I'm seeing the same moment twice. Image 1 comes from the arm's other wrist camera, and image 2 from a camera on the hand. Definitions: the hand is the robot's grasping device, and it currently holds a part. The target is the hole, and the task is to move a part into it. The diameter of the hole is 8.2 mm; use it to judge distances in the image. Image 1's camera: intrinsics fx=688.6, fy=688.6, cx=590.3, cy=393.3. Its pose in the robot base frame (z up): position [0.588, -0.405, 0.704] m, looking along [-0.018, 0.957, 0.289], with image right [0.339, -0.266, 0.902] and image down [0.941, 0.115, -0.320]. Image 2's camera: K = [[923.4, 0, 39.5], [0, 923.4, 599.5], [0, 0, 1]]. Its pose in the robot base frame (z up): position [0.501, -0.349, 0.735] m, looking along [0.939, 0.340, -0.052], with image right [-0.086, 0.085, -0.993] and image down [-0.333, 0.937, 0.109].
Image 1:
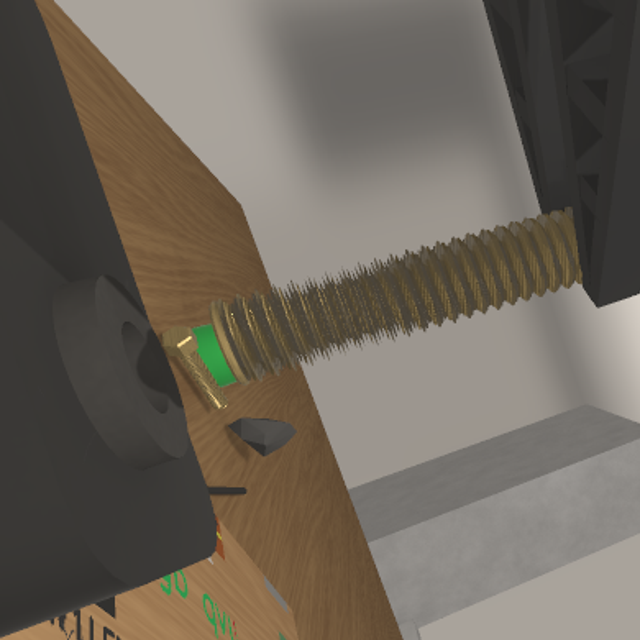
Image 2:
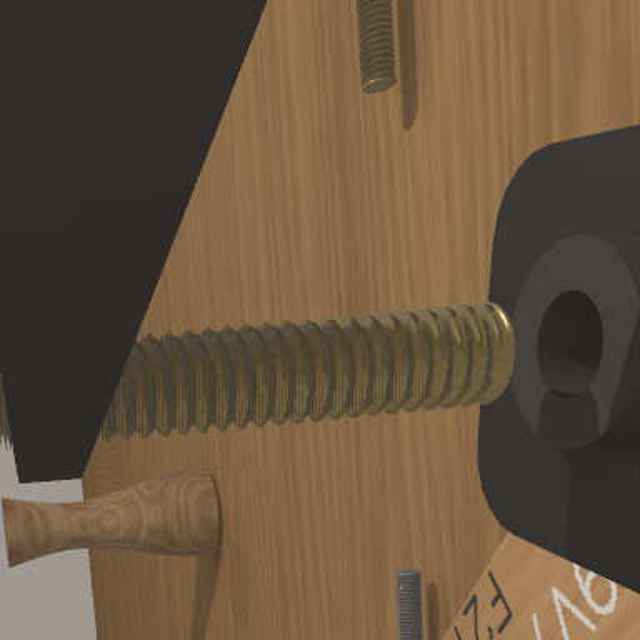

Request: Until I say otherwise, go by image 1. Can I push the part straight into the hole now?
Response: Yes. It's lined up and straight, so slide it straight in.
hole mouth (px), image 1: x=146, y=367
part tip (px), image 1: x=226, y=344
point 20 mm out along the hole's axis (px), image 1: x=379, y=301
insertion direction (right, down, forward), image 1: [-0.90, 0.32, -0.29]
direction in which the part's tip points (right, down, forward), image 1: [-0.90, 0.32, -0.29]
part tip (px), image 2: x=489, y=353
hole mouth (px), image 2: x=568, y=345
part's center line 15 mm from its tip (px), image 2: x=302, y=371
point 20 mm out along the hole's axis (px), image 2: x=320, y=369
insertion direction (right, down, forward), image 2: [0.99, -0.11, 0.05]
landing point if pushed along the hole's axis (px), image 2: x=568, y=345
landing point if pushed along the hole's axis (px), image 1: x=146, y=367
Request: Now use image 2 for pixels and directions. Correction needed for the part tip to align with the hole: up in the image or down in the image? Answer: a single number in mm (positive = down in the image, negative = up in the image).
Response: 0.0
